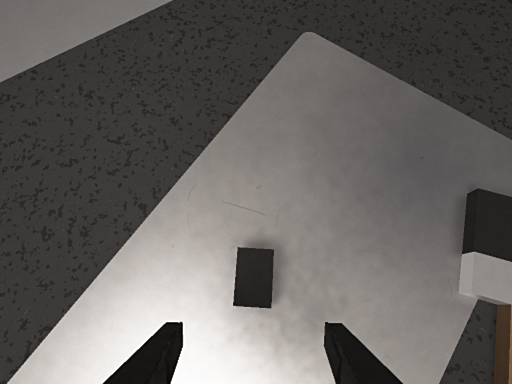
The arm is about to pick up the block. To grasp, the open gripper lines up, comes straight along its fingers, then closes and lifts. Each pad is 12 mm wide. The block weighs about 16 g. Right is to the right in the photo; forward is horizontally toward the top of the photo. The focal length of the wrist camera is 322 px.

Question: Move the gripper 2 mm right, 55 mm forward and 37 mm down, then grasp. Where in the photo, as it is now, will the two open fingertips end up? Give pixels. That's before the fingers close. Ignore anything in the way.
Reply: [206, 228] and [309, 228]

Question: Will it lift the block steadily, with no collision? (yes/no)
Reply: no

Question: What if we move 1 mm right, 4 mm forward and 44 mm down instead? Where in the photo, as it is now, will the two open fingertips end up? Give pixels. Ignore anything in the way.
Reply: [201, 317] and [309, 318]

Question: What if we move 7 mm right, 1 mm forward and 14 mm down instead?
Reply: [205, 329] and [333, 329]
